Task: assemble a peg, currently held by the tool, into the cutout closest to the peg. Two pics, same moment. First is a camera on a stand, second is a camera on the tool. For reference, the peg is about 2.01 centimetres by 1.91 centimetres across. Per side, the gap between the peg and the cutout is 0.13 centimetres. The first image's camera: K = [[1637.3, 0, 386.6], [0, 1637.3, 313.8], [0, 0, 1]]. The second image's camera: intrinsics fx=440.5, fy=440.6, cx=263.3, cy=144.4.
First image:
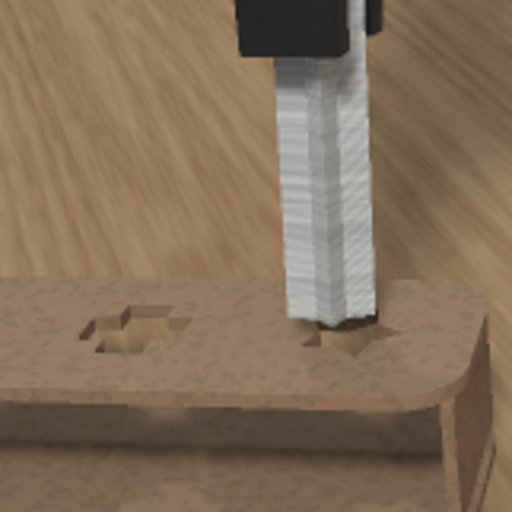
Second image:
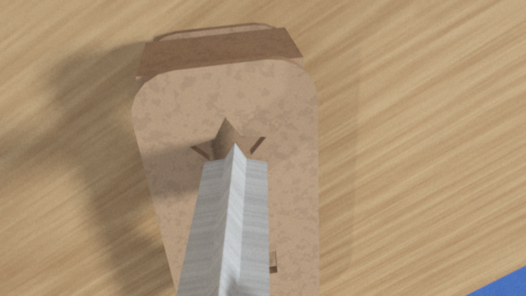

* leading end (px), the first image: [331, 311]
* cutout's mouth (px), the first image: [350, 332]
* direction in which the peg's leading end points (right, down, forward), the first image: [0.03, 0.94, 0.33]
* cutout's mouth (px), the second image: [229, 152]
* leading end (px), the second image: [236, 171]
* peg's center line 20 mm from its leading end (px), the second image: [232, 209]
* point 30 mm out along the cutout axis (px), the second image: [237, 210]
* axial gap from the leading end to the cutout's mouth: 6 mm
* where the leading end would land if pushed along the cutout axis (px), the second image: [234, 160]
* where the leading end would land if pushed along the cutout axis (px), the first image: [334, 334]
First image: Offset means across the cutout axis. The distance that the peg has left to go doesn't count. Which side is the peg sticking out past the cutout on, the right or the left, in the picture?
left
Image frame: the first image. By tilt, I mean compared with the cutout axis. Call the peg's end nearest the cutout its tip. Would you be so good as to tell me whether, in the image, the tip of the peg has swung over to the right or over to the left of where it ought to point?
It has swung 3.3° over to the left.
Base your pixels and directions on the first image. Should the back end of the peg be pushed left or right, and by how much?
Left, 3.3°
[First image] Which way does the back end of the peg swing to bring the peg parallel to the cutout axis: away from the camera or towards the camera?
towards
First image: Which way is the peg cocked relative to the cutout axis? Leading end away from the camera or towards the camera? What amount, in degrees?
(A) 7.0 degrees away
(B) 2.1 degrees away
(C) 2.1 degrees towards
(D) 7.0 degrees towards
D
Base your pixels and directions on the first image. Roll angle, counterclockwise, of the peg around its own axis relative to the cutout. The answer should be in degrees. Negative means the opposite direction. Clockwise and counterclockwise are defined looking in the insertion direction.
-4.0
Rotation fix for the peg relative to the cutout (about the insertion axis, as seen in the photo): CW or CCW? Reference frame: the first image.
CCW
